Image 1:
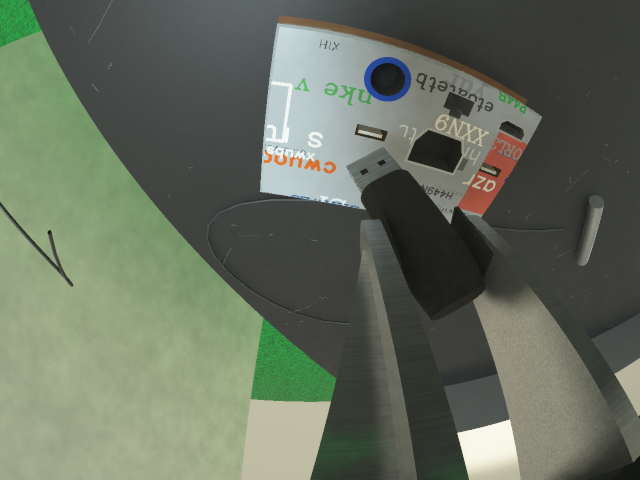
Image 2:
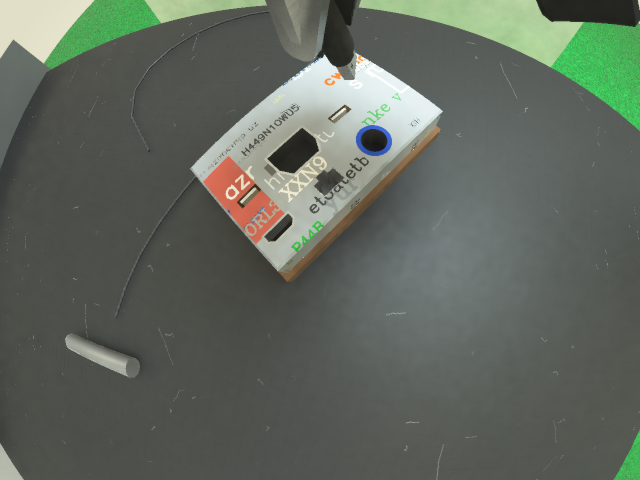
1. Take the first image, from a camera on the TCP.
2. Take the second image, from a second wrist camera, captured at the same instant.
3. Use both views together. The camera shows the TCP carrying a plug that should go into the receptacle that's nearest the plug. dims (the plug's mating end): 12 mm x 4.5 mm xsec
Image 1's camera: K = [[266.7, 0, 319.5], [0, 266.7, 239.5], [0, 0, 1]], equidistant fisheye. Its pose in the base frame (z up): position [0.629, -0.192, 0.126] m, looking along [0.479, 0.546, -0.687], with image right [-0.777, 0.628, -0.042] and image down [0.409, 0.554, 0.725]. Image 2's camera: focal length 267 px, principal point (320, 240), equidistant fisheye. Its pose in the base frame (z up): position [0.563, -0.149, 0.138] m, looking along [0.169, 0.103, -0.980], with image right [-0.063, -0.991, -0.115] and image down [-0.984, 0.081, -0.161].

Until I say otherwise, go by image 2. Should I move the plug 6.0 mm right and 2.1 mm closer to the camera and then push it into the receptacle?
Not yet. That move goes the wrong way. Swing the plug's tail end 14° right and 13° farther from the camera, pivoting on its leading end. Roll it 36° clockwise, as seen from its tail end. Move the plug 6.0 mm left and 2.1 mm closer to the camera. Then guide it straight in.
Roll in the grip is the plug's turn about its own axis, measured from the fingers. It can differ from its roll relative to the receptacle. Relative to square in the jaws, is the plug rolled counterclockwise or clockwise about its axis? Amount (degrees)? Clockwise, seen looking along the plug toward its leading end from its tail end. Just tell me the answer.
21° counterclockwise
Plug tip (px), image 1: (366, 161)
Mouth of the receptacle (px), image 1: (371, 132)
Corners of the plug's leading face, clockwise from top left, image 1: (345, 165), (383, 146), (386, 157), (350, 176)
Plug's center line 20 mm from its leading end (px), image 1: (400, 208)
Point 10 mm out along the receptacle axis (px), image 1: (374, 143)
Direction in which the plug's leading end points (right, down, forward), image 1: [-0.28, -0.74, 0.61]
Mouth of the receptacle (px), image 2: (339, 113)
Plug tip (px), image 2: (350, 67)
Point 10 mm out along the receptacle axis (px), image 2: (338, 101)
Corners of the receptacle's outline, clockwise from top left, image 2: (327, 118), (344, 104), (351, 109), (334, 123)
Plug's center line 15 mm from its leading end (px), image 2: (339, 47)
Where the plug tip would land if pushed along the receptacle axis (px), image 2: (351, 109)
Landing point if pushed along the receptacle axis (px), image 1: (358, 123)
